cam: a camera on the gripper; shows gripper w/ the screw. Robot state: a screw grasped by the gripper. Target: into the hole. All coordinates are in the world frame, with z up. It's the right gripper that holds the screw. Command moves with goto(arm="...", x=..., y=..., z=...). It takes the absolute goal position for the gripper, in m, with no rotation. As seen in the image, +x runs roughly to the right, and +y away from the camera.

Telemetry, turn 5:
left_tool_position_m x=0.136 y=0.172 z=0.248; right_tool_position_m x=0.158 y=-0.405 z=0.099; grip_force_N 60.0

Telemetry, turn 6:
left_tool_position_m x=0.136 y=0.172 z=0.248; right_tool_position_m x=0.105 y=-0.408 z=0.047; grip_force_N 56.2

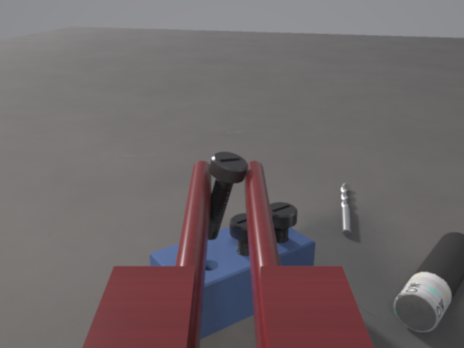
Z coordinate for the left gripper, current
0.248 m
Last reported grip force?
56.2 N
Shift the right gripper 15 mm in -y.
goto(arm="right", x=0.105, y=-0.423, z=0.047)
